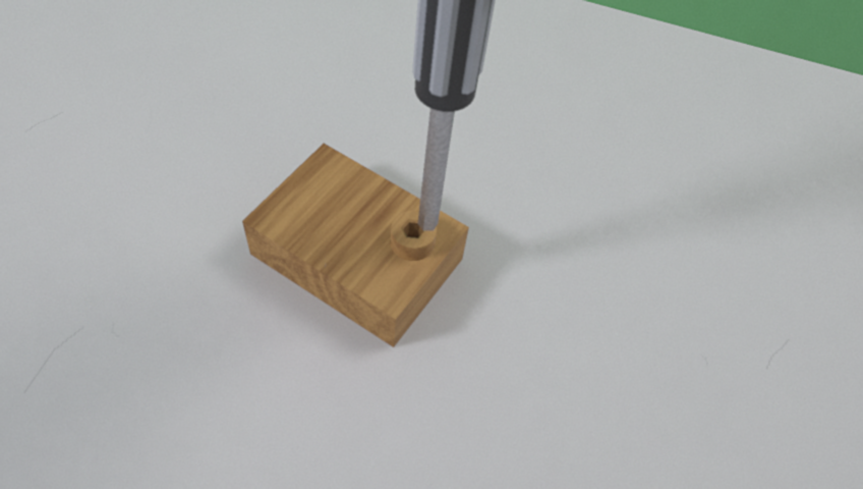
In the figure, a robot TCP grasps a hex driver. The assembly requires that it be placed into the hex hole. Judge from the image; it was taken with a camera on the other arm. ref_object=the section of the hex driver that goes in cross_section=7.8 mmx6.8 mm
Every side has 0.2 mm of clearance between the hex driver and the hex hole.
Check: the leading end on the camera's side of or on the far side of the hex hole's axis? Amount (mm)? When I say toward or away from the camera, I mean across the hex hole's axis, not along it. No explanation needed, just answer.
camera's side, 1.7 mm
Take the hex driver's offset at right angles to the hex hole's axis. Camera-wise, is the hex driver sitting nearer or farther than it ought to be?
nearer
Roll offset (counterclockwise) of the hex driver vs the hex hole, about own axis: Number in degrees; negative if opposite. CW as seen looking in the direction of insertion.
8
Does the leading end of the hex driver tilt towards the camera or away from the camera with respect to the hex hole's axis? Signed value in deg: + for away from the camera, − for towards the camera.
0
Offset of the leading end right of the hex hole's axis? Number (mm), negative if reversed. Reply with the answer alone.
5.1
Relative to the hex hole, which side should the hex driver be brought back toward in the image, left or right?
Left
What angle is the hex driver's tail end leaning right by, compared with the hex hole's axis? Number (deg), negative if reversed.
0
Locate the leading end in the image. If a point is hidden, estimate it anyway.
(427, 224)
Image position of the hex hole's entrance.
(413, 228)
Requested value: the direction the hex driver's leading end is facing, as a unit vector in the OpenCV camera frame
[-0.08, 0.55, 0.83]
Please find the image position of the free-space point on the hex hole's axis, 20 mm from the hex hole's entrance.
(416, 197)
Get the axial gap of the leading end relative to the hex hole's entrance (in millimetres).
6.7 mm
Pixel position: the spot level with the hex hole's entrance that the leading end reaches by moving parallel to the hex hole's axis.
(426, 233)
